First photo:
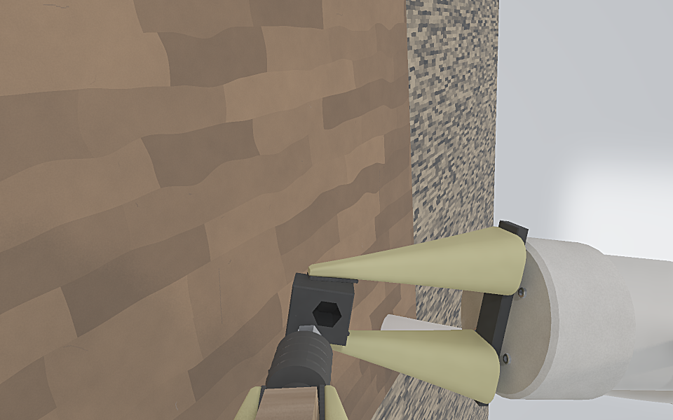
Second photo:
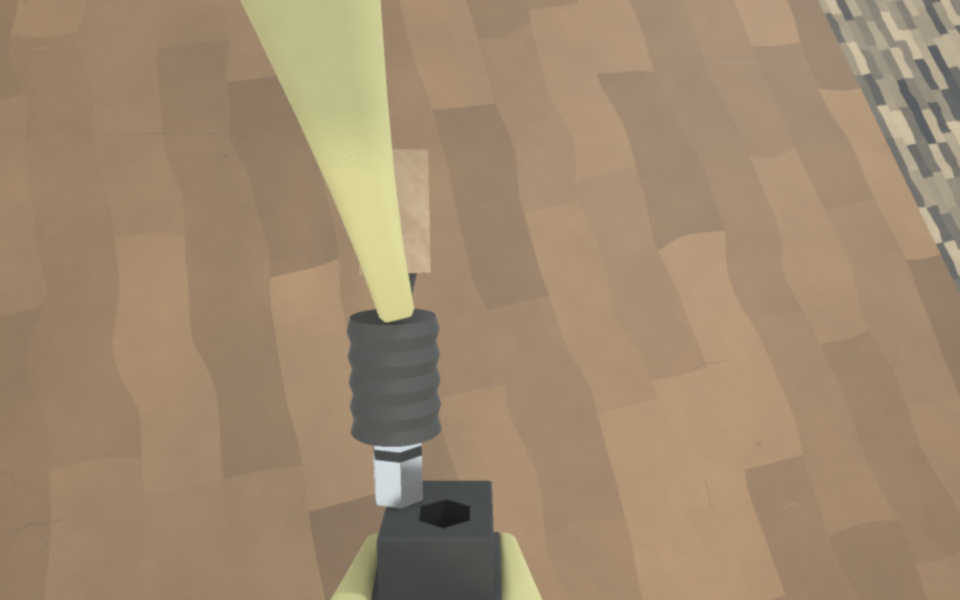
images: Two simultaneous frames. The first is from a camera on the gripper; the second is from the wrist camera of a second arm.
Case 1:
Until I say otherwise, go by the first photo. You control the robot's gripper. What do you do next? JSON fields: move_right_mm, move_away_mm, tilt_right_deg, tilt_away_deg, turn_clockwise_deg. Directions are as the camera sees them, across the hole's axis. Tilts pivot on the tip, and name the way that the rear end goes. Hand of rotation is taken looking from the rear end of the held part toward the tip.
{"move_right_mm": 7.1, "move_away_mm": -10.5, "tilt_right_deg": 2, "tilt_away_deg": 0, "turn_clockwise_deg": 13}
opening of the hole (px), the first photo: (327, 314)
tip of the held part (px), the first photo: (308, 336)
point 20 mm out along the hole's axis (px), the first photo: (326, 334)
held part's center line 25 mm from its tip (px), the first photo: (302, 365)
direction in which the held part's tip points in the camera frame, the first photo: [0.03, -0.18, 0.98]
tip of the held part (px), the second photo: (398, 497)
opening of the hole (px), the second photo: (444, 513)
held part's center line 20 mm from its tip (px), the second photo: (396, 413)
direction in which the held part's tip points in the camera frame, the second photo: [0.01, 0.99, 0.16]
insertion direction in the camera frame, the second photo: [0.00, 0.98, 0.19]
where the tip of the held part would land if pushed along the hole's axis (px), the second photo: (398, 498)
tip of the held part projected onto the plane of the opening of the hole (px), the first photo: (308, 335)
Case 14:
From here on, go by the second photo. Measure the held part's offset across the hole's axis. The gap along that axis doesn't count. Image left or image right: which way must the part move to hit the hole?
Image right
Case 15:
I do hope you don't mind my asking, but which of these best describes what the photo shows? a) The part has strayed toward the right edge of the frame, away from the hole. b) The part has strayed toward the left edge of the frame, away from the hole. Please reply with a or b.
b
